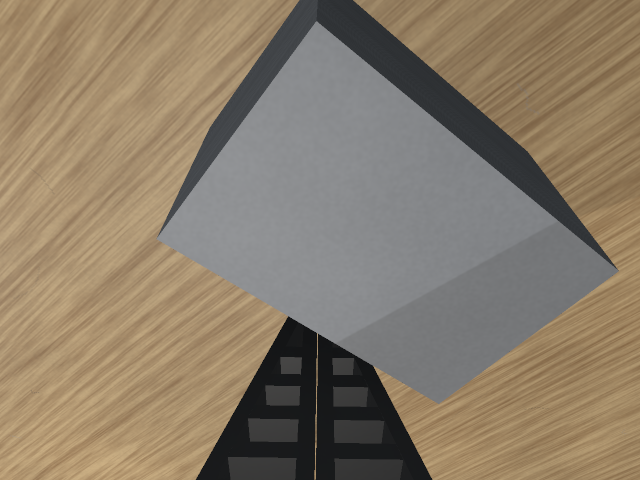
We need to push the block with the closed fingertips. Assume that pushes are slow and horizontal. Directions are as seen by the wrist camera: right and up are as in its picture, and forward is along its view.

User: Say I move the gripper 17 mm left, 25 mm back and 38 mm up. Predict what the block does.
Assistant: It slides, and turns clockwise by about 20° (seen from above).
